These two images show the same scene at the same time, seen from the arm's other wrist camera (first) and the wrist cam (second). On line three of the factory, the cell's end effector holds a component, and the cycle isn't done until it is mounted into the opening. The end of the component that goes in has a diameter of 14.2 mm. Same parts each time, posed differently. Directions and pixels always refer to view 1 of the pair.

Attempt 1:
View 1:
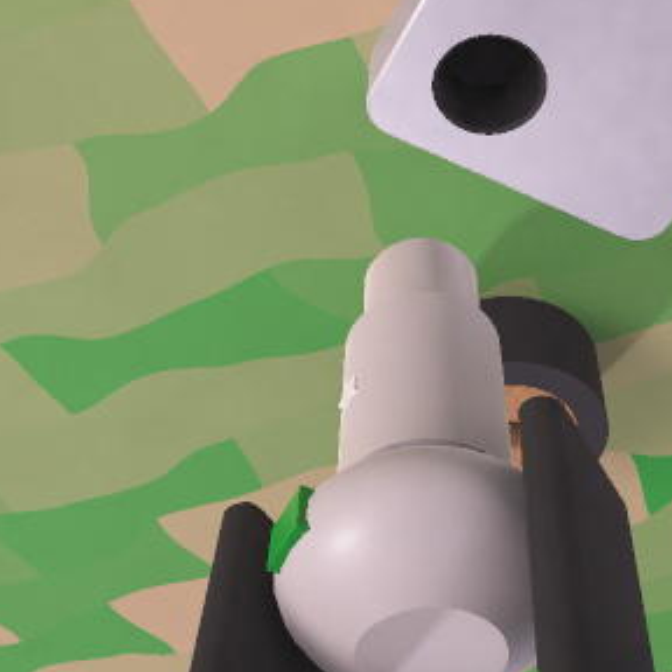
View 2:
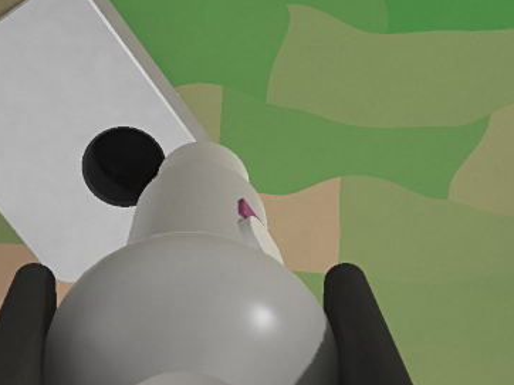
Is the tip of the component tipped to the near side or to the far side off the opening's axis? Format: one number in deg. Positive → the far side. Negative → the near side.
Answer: 1.8

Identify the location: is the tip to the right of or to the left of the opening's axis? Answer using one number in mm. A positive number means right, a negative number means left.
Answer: -10
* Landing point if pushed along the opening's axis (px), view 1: (424, 166)
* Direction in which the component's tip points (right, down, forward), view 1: [-0.04, -0.49, 0.87]
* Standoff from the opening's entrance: 26 mm

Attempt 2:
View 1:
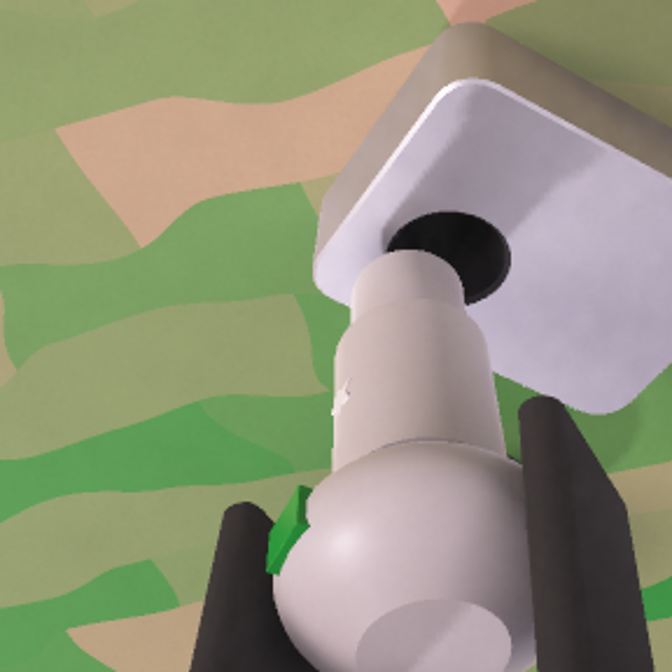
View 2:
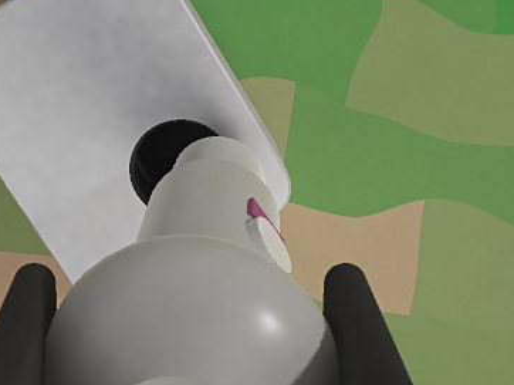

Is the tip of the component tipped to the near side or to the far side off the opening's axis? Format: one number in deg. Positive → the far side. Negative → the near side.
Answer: 6.4

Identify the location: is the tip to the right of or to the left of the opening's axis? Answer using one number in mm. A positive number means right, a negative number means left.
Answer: -5
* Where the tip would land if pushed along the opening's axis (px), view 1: (408, 275)
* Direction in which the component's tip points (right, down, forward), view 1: [-0.08, -0.45, 0.89]
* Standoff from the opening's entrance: 4 mm

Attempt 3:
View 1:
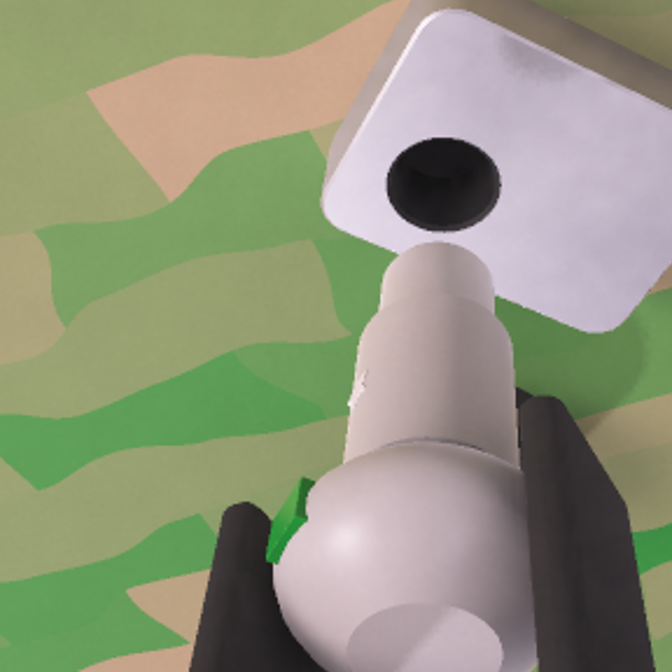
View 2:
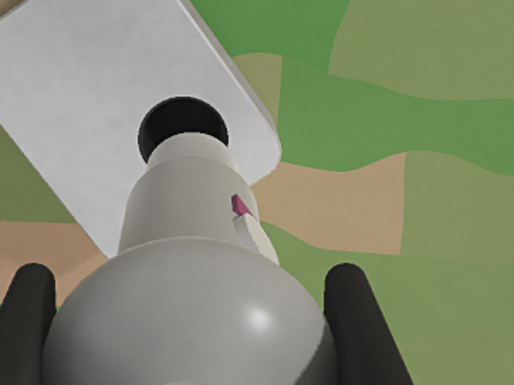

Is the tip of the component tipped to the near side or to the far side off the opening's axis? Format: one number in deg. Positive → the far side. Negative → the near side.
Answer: 2.6

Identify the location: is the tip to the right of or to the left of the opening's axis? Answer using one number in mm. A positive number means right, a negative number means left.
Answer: -1
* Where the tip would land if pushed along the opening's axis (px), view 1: (439, 199)
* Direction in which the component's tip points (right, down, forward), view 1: [0.01, -0.47, 0.88]
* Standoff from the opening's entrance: 19 mm

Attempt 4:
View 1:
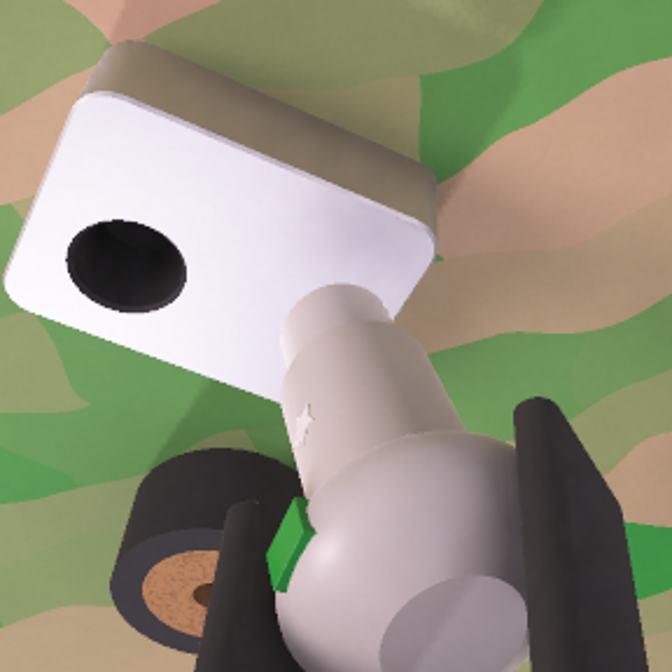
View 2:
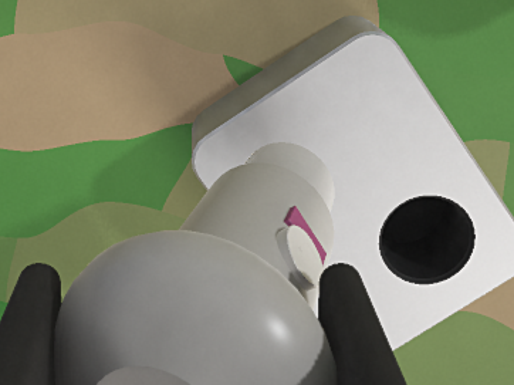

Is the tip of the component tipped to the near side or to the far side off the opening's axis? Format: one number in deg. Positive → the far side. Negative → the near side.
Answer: 15.1

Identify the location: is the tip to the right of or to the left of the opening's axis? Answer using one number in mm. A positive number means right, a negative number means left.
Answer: 28
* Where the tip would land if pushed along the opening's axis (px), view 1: (341, 277)
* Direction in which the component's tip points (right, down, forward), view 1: [-0.29, -0.33, 0.90]
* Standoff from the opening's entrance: 11 mm
